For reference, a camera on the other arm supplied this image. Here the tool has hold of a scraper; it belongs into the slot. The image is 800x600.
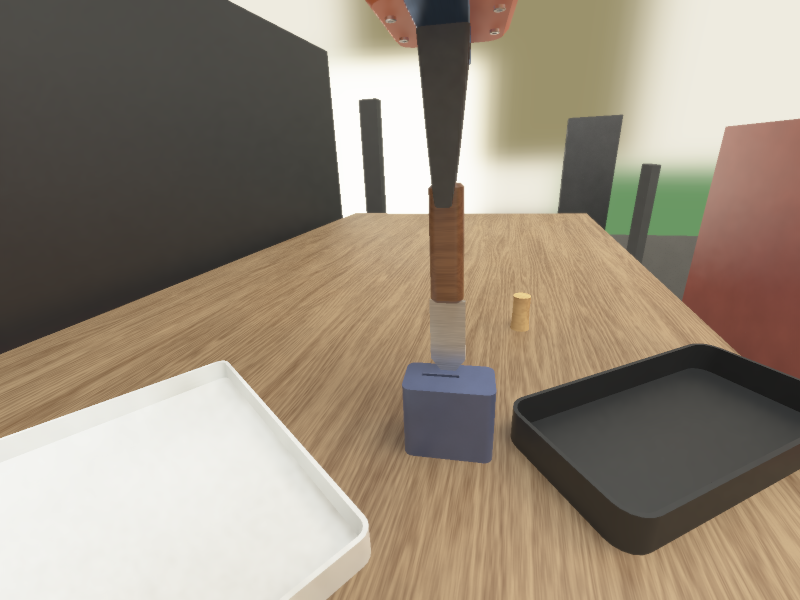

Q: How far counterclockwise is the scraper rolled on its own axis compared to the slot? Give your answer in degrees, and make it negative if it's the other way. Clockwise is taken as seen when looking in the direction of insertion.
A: -3.4
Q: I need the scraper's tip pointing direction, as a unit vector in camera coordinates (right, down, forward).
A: [0.05, 0.95, 0.32]
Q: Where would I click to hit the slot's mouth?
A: (440, 375)
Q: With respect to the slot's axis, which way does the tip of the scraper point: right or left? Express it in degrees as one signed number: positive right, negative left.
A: 0.8
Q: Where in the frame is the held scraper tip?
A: (448, 370)
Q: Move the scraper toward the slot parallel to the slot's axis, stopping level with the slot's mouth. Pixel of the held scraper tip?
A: (448, 370)
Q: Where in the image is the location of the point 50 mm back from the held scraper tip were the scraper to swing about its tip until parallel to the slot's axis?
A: (448, 294)
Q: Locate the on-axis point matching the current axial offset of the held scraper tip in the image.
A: (440, 374)
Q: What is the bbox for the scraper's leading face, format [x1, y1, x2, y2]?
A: [440, 369, 455, 370]
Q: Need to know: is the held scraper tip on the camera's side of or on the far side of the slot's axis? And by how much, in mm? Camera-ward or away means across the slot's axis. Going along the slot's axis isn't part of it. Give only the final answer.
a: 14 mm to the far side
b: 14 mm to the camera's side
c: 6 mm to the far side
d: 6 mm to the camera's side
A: c
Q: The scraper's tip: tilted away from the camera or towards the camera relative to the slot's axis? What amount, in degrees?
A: towards, 2.1 degrees
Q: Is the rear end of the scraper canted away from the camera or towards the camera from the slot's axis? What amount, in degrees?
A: away, 2.1 degrees
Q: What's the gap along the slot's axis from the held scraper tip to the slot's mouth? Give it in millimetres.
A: 0 mm
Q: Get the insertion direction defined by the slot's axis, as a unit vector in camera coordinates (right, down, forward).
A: [0.04, 0.93, 0.36]
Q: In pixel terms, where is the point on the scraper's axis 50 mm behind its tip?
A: (447, 293)
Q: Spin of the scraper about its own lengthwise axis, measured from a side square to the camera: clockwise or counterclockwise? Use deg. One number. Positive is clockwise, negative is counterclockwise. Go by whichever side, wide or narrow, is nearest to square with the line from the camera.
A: 7.0
